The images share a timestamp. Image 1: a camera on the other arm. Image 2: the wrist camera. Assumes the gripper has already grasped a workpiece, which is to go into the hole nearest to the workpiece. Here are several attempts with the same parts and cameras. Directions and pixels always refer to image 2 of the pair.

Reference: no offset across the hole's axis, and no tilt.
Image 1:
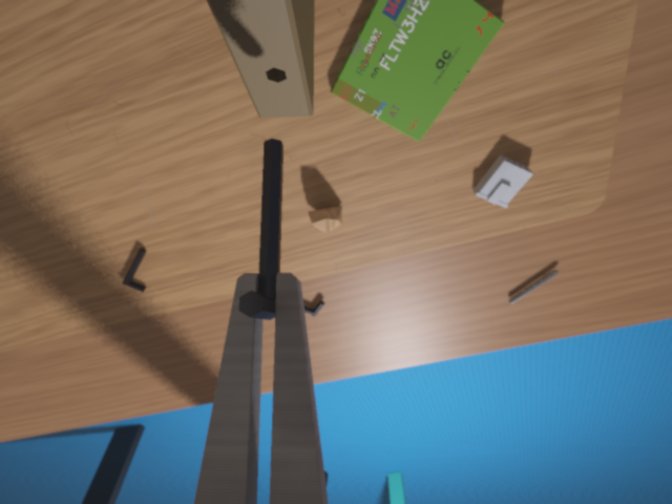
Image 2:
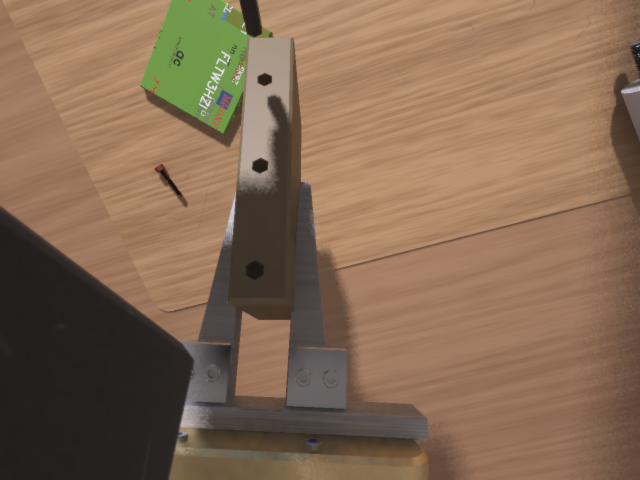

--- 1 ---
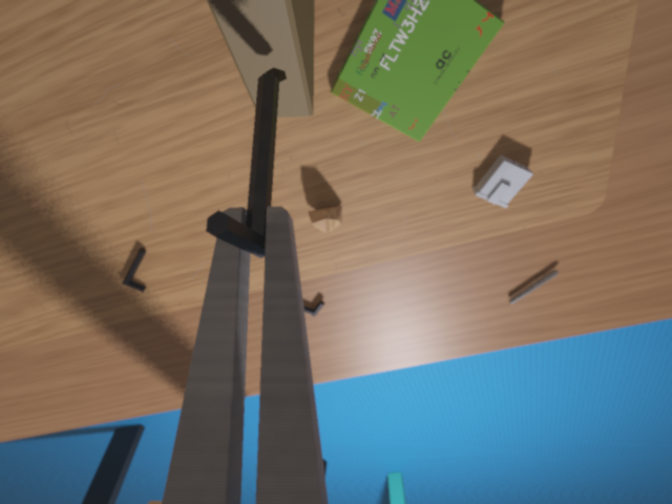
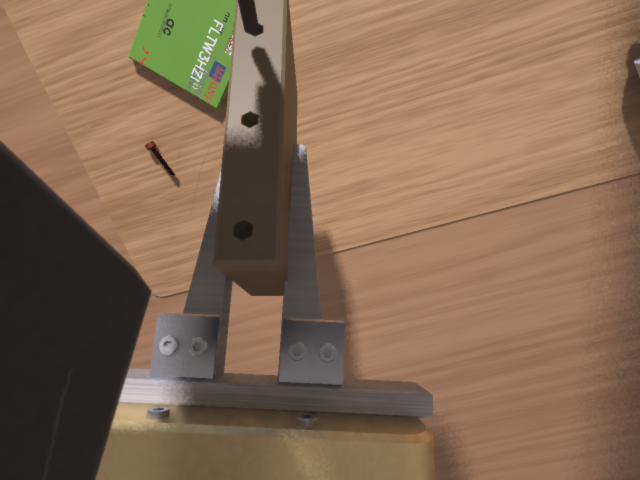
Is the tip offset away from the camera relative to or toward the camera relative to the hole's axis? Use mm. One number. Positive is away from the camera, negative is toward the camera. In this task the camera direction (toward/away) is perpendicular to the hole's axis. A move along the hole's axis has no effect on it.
-6
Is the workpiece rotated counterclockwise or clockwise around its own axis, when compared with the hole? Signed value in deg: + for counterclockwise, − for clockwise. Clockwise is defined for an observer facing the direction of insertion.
13.3
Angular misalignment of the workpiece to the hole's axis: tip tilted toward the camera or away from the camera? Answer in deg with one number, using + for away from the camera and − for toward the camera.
1.9
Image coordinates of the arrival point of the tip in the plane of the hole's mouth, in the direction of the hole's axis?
[255, 45]

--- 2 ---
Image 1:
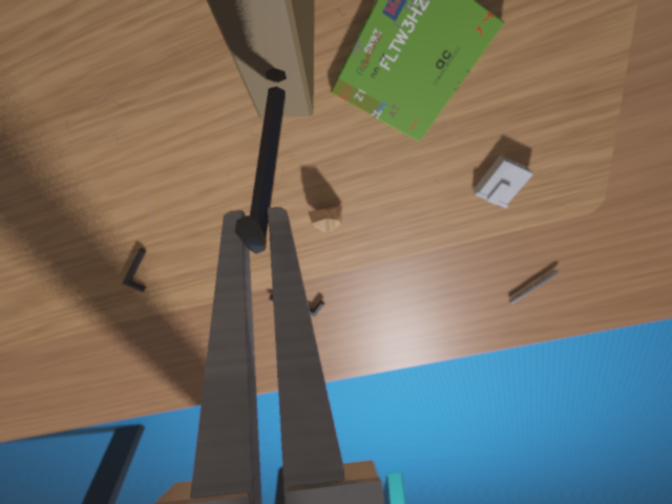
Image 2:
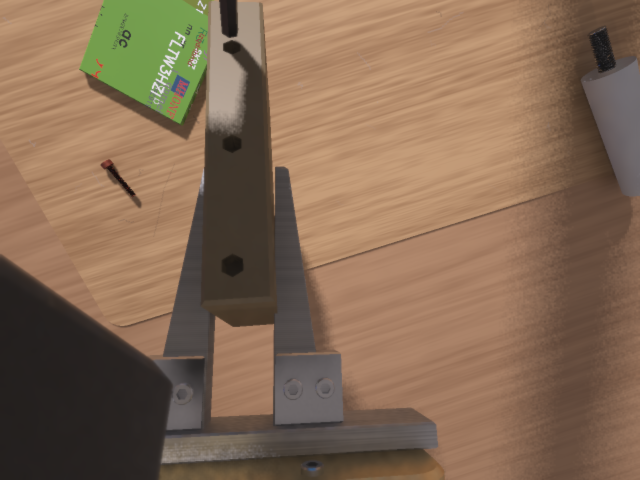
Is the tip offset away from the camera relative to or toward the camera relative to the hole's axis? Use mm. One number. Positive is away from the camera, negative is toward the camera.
2
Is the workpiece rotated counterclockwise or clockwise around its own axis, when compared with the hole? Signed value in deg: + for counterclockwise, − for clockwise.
-7.6
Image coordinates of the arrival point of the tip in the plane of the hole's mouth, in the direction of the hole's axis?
[231, 42]

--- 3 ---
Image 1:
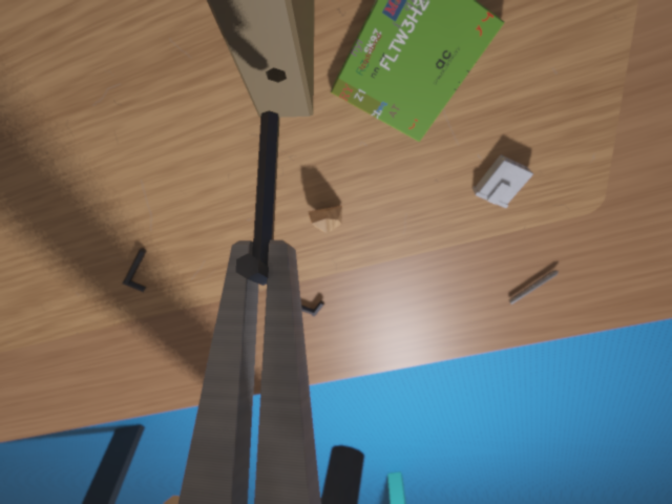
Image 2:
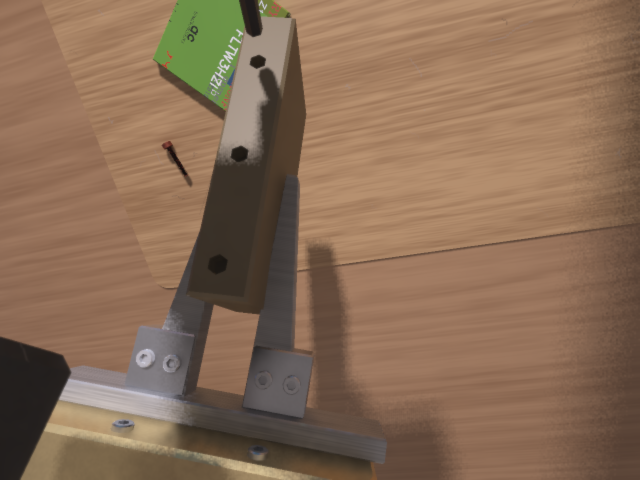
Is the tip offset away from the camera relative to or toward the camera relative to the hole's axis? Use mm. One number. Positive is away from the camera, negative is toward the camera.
0
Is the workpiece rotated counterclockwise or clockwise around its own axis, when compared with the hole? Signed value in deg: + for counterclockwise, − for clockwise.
-2.8
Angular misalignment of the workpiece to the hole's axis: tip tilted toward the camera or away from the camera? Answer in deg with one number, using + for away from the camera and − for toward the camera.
-1.3
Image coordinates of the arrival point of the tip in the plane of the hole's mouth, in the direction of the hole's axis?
[261, 60]
